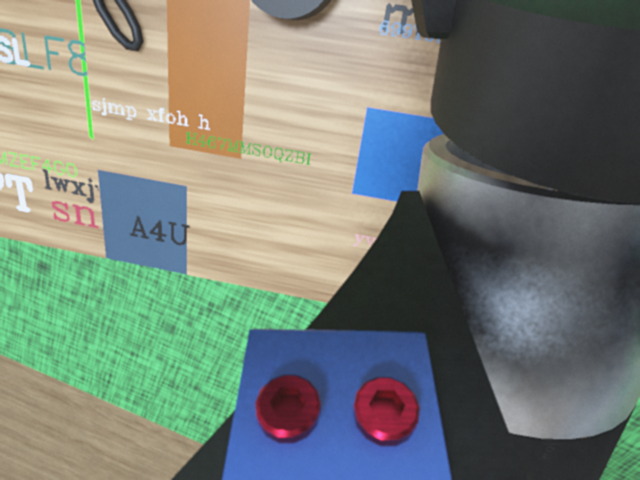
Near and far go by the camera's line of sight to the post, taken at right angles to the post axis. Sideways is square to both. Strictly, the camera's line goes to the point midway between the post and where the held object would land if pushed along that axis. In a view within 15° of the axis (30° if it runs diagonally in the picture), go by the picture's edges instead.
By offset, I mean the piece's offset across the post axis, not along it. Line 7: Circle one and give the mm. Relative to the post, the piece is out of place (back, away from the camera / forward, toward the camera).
Forward, toward the camera, 1.1 mm
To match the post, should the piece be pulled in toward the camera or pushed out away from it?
Pushed out
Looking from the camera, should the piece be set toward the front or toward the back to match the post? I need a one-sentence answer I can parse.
It should be set toward the back.
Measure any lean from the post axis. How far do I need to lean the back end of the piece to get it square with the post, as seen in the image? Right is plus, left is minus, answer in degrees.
-6°
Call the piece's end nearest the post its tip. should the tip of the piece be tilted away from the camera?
no
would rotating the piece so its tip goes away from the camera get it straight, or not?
no
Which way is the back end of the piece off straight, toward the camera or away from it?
Toward the camera, by 14°.
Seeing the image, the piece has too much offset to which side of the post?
The right
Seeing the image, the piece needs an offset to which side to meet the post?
The left
